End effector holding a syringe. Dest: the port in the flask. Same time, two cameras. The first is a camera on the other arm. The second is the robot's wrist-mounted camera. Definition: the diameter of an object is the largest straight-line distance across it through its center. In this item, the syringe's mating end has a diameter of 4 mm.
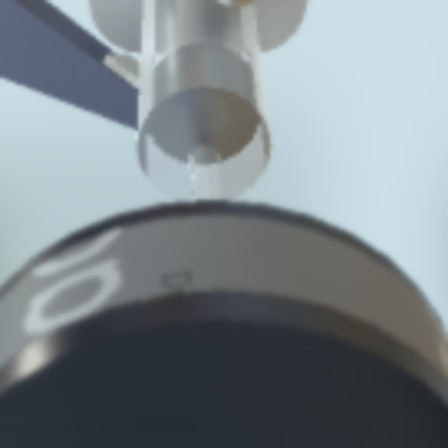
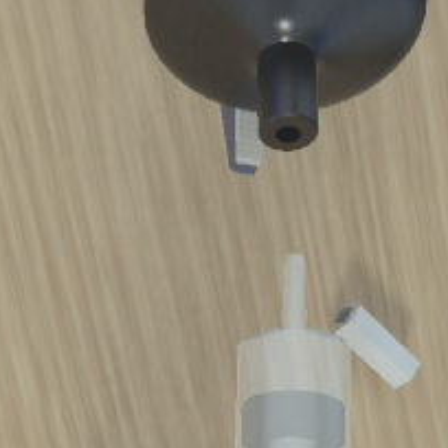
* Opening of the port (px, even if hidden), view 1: (199, 297)
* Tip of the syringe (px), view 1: (206, 210)
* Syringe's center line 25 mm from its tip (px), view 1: (202, 117)
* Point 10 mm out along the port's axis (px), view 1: (196, 251)
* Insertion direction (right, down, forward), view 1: [0.00, 0.56, -0.83]
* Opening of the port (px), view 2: (288, 134)
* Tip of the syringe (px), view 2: (294, 258)
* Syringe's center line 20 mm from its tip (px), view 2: (293, 372)
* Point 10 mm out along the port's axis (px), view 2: (290, 187)
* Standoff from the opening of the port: 22.1 mm
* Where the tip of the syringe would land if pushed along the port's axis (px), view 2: (291, 140)
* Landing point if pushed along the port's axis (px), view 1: (213, 305)
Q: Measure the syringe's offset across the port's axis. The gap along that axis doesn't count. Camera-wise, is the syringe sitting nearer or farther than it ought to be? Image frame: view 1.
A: farther
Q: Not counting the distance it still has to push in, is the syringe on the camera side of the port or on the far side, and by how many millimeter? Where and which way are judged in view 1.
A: On the far side, 1.2 mm.
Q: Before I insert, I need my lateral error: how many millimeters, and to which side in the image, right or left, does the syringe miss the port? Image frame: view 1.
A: 1.5 mm, right
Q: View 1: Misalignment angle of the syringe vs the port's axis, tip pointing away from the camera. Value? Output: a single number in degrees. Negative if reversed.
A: 2
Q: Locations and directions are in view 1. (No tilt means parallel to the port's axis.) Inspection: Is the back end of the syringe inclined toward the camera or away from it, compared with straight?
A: The back end is inclined 2° toward the camera.
